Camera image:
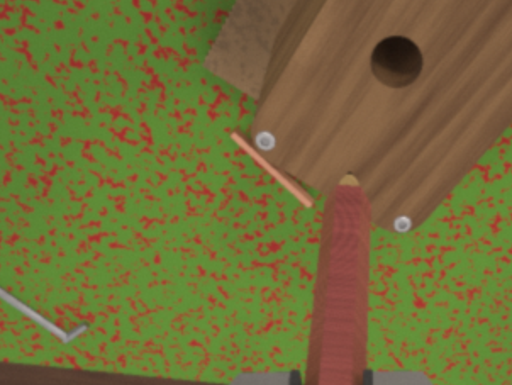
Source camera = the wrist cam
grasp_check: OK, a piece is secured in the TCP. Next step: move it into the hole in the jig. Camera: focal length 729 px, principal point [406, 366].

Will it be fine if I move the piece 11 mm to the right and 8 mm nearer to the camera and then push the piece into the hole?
Yes. It's already straight, so go ahead.
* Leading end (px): [349, 173]
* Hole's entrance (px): [396, 62]
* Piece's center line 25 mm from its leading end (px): [345, 238]
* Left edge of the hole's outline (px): [370, 61]
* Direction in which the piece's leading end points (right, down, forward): [-0.02, -0.71, 0.71]
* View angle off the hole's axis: 22.3°
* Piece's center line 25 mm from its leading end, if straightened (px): [345, 238]
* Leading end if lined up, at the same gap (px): [399, 143]
